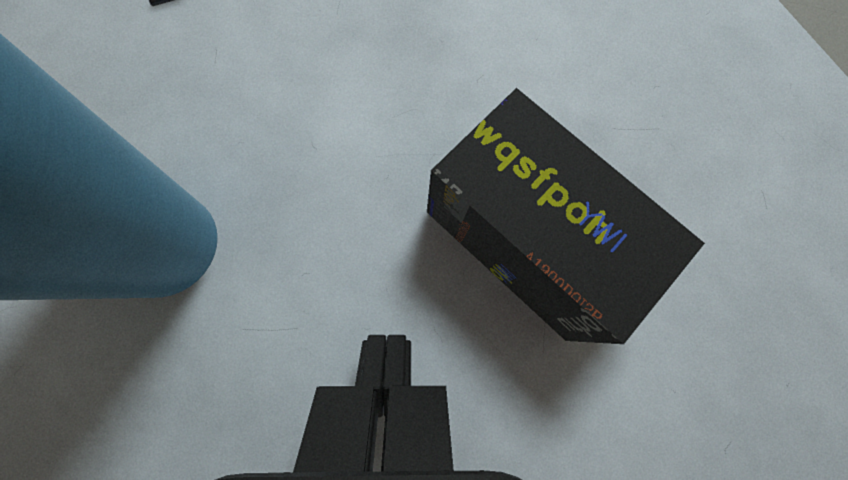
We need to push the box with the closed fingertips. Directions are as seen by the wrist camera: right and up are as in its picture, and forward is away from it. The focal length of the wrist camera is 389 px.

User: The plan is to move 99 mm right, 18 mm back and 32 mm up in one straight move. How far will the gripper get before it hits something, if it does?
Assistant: About 54 mm
